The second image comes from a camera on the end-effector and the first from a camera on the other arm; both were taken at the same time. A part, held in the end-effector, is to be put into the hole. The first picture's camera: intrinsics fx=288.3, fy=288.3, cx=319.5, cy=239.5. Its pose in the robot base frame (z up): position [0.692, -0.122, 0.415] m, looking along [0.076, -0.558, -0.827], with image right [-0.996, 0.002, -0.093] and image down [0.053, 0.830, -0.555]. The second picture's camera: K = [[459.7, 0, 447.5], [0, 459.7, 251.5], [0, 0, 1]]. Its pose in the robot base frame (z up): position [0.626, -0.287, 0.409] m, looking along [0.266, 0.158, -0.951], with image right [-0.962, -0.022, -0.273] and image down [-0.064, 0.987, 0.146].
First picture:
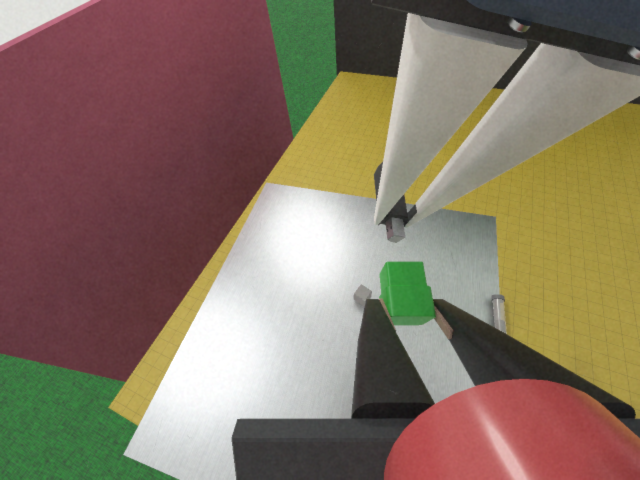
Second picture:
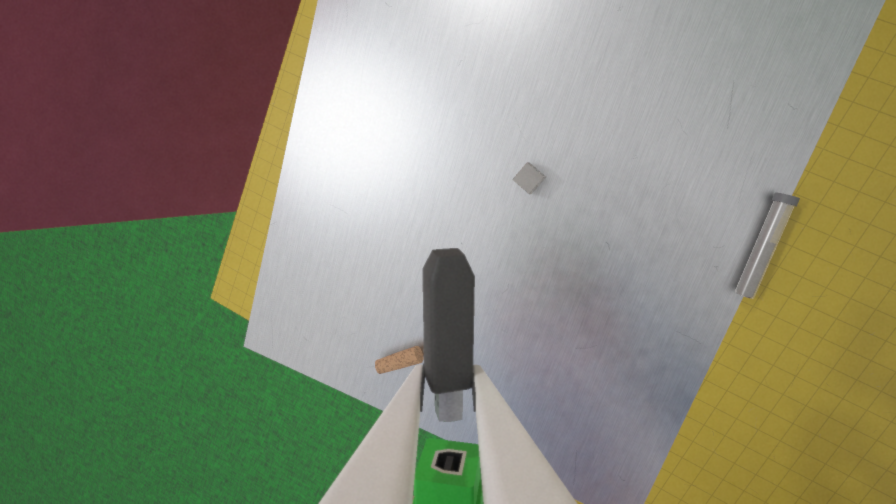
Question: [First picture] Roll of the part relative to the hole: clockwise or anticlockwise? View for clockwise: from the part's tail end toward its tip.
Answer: anticlockwise

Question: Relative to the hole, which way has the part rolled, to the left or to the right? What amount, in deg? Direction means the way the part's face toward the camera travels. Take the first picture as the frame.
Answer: 26° right
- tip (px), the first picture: (395, 239)
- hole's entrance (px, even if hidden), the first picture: (400, 268)
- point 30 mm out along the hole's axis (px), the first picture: (393, 220)
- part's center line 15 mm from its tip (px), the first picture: (392, 216)
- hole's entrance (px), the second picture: (448, 460)
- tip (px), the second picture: (448, 414)
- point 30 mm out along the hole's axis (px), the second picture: (448, 380)
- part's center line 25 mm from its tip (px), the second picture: (448, 343)
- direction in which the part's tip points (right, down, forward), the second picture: [0.00, 0.96, 0.28]
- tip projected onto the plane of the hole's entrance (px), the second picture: (448, 460)
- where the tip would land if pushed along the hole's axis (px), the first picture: (399, 268)
